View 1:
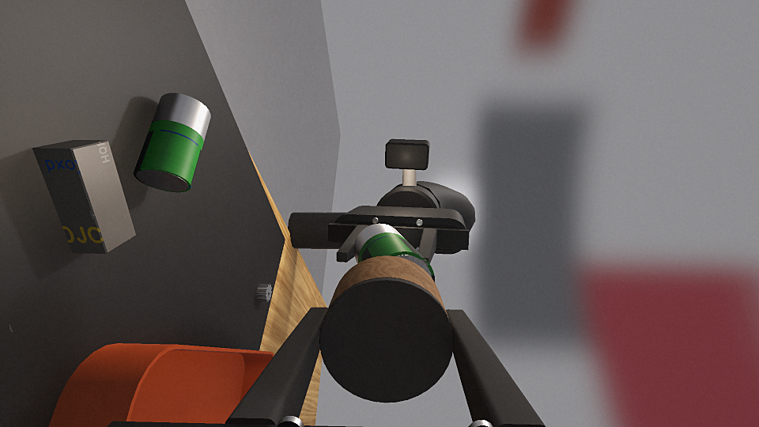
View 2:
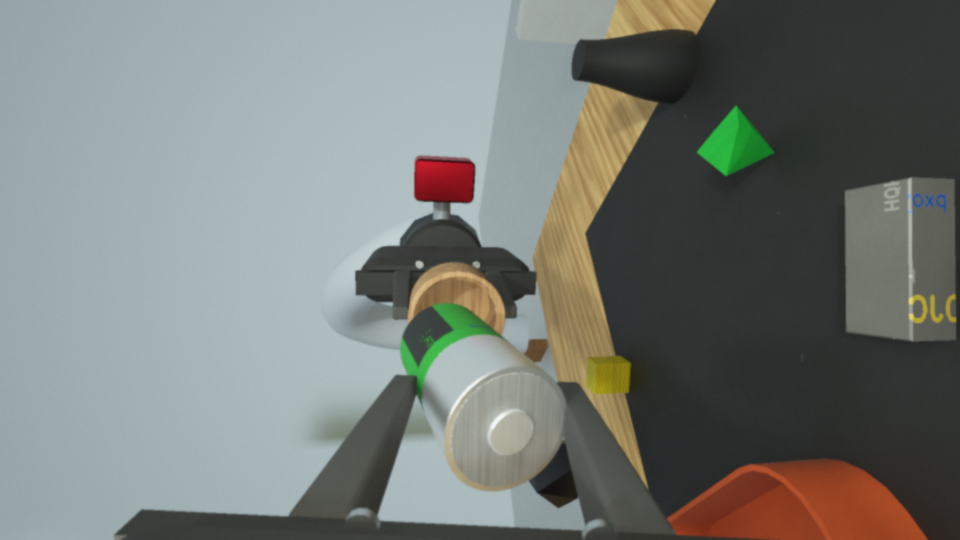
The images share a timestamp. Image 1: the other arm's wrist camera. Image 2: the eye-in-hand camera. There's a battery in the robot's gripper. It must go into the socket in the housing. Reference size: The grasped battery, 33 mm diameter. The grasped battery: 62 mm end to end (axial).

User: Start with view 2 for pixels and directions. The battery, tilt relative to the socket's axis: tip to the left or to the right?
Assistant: Left

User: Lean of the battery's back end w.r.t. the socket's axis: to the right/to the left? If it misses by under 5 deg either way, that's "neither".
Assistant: Right

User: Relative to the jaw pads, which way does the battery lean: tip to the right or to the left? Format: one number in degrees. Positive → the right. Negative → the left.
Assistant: -22
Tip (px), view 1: (402, 285)
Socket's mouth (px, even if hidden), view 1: (386, 307)
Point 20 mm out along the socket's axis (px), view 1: (387, 287)
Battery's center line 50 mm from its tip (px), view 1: (381, 253)
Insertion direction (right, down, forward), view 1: [-0.02, 0.18, -0.98]
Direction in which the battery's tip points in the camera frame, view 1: [0.20, 0.19, -0.96]
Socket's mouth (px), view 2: (457, 319)
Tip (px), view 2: (443, 345)
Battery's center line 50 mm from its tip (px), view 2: (492, 409)
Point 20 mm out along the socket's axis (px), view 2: (461, 335)
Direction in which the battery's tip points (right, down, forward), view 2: [-0.35, -0.18, 0.92]
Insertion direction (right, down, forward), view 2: [-0.14, -0.20, 0.97]
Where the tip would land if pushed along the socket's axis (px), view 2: (440, 322)
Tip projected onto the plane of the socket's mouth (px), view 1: (405, 311)

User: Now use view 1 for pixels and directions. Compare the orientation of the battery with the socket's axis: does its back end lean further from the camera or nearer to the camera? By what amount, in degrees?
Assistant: Nearer, 2 deg

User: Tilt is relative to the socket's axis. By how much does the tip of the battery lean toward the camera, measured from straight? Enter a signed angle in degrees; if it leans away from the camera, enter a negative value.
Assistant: -2°
